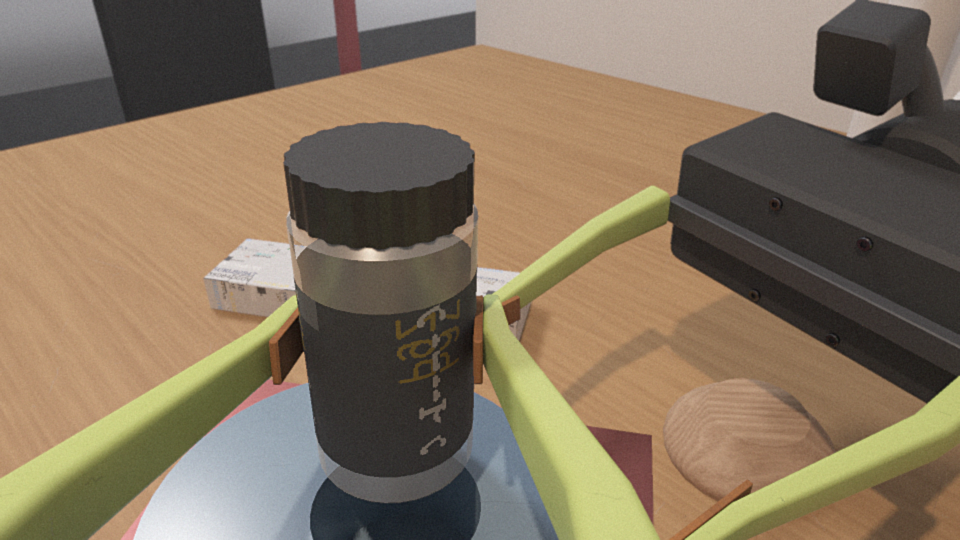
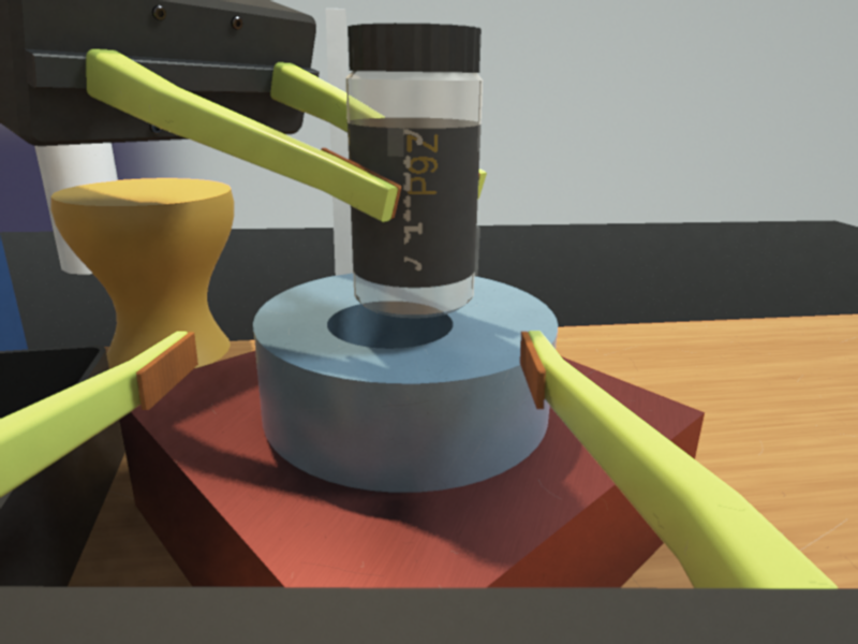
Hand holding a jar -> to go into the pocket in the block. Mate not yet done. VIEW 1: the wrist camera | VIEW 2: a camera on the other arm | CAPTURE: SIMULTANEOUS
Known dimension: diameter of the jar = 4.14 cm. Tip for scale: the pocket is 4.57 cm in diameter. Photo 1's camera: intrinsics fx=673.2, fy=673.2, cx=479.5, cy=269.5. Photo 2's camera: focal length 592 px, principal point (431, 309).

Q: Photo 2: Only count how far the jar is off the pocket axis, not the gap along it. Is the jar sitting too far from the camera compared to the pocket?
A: No

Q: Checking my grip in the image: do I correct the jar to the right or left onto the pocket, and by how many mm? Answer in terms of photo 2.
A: Left, 8 mm

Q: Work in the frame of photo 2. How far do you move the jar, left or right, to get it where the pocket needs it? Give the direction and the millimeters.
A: 8 mm left
